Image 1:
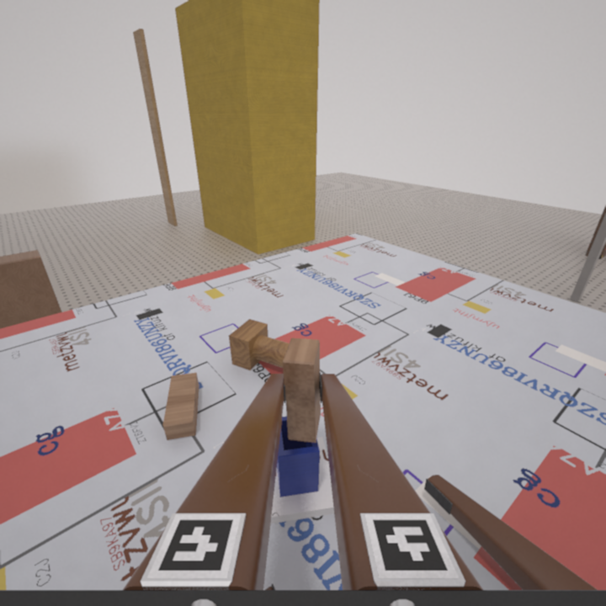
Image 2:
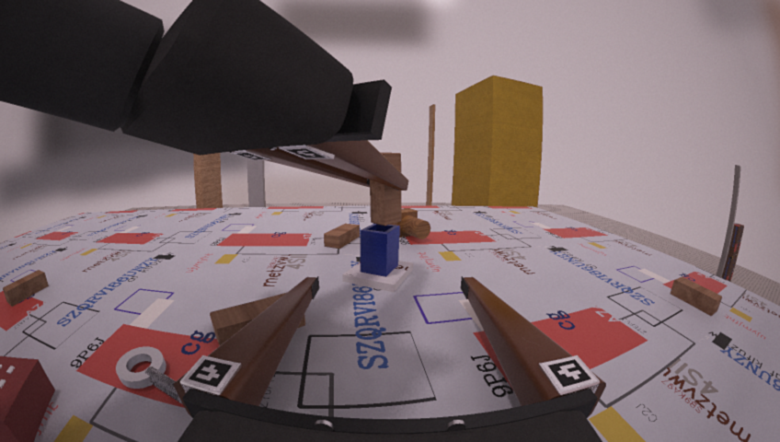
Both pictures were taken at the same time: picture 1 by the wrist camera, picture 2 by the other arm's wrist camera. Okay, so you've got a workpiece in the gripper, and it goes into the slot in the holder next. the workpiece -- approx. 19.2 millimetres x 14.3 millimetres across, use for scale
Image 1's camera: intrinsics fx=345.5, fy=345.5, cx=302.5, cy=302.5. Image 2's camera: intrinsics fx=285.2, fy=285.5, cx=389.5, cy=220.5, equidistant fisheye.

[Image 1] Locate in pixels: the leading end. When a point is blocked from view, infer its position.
(305, 427)
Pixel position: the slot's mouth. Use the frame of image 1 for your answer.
(295, 433)
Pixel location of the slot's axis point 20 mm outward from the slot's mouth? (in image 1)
(295, 406)
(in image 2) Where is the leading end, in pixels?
(386, 222)
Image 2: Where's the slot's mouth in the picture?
(380, 227)
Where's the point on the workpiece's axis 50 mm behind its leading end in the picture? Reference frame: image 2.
(385, 155)
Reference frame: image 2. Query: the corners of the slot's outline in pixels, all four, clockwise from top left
(365, 229), (376, 223), (394, 226), (384, 232)
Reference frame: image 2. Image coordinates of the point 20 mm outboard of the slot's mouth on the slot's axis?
(381, 202)
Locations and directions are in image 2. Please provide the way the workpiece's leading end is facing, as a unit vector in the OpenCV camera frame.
[0.01, 0.98, 0.21]
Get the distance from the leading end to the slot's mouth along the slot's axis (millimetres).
5 mm
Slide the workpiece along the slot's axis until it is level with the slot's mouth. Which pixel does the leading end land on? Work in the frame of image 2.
(386, 228)
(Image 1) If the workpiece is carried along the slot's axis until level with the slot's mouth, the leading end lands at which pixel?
(305, 434)
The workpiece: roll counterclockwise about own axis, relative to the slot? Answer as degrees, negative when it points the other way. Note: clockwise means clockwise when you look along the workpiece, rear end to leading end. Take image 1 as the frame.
-19
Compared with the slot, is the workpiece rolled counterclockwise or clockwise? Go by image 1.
clockwise
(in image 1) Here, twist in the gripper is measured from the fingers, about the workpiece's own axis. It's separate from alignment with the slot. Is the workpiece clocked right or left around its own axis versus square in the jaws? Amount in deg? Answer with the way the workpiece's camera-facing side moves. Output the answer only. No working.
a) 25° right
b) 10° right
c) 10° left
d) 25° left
c
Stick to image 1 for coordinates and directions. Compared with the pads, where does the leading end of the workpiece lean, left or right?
right
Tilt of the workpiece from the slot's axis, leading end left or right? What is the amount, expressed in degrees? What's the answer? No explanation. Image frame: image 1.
right, 2°
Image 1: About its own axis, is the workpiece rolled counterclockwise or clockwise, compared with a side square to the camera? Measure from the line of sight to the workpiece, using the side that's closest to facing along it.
clockwise
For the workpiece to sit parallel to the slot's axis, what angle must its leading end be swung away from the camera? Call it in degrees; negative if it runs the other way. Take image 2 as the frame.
1
